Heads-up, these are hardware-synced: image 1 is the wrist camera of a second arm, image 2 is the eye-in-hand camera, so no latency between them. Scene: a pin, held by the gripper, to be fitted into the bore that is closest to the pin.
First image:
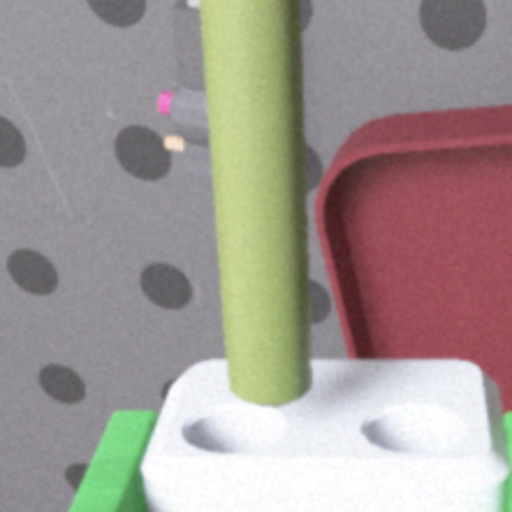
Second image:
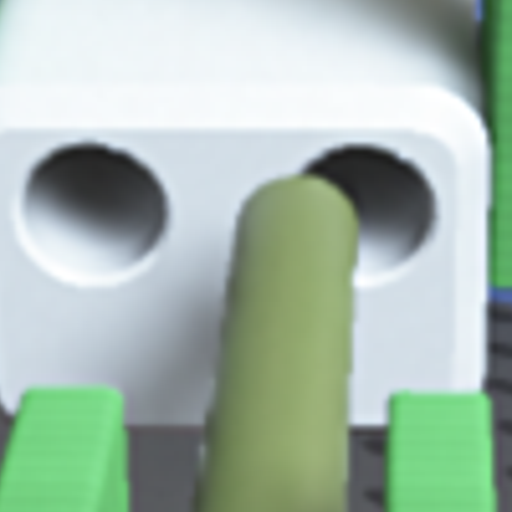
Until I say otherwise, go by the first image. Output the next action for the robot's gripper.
Swing the pin's rear end 2° further from the camera, pivoting on its leading end. Shift the pin 4.4 mm to the left and 2.2 mm further from the camera. Then guide it straight in.
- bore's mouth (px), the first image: (234, 427)
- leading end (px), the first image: (271, 392)
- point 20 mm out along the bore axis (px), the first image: (220, 258)
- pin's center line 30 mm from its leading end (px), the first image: (256, 116)
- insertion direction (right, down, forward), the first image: [0.00, 0.86, 0.52]
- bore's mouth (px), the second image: (360, 215)
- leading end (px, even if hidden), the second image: (297, 227)
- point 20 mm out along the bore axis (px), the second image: (358, 340)
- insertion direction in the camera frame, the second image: [-0.01, -0.53, 0.85]
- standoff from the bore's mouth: 5.3 mm
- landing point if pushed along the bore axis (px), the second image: (298, 197)
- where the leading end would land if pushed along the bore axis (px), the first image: (273, 434)
